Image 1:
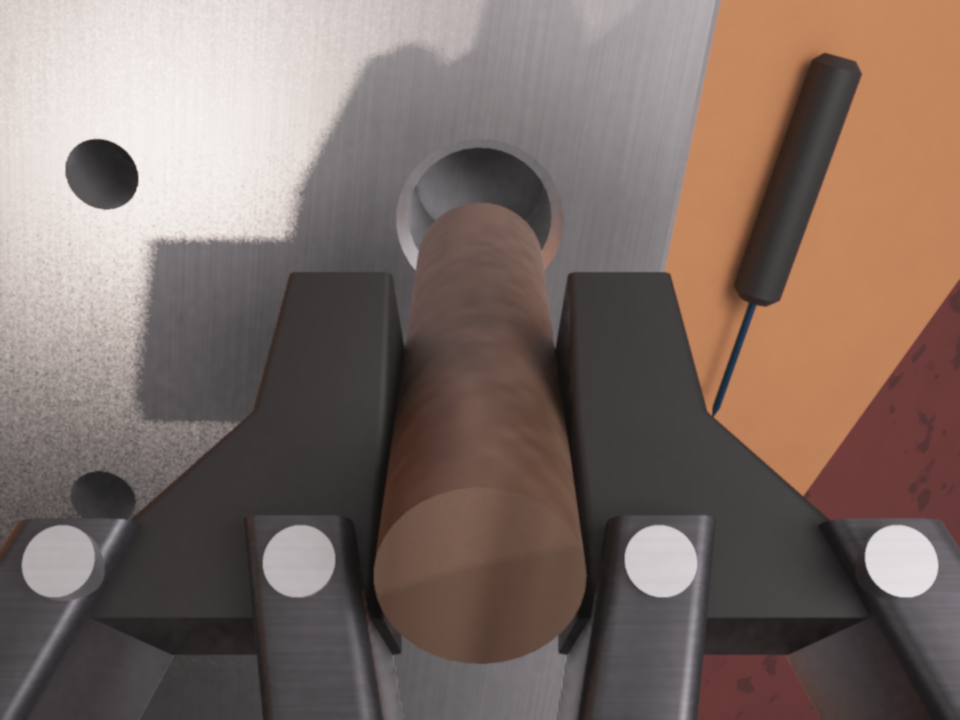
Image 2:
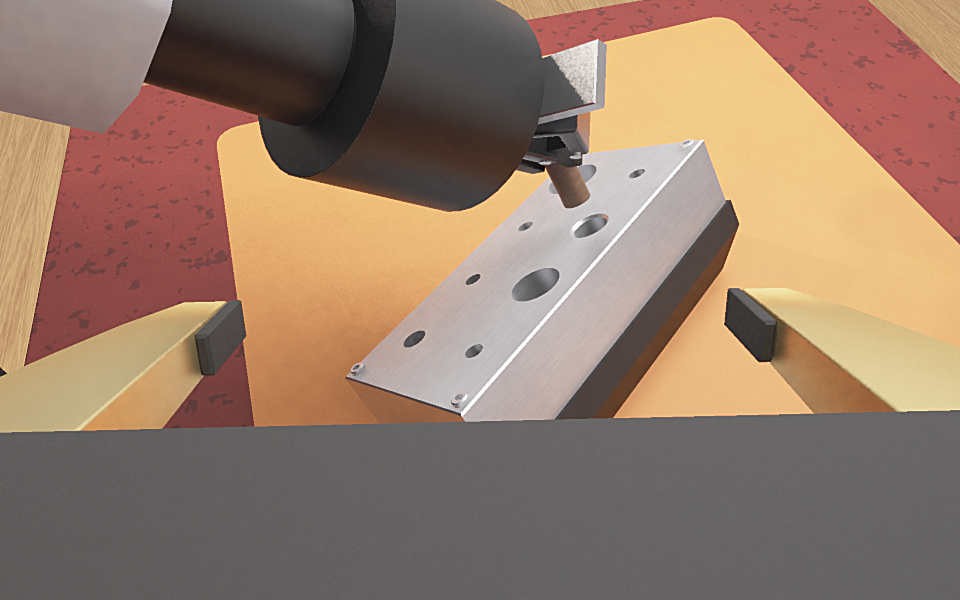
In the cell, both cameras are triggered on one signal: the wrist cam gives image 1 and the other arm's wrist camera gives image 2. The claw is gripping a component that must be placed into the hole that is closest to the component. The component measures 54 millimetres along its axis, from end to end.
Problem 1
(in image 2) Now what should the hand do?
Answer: It's lined up and straight, so guide it straight in.
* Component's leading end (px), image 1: (479, 262)
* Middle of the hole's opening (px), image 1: (479, 221)
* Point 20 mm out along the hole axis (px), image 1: (479, 286)
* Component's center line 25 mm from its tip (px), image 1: (479, 368)
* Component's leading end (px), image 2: (577, 200)
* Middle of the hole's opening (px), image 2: (589, 225)
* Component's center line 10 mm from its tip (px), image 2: (568, 181)
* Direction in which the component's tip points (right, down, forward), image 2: [0.46, 0.76, 0.46]
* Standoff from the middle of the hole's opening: 13.8 mm
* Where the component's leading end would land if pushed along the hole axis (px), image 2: (589, 225)
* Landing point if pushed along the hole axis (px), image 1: (479, 220)
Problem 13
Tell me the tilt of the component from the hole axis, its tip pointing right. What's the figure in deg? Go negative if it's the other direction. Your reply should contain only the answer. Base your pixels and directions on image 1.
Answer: 0.0
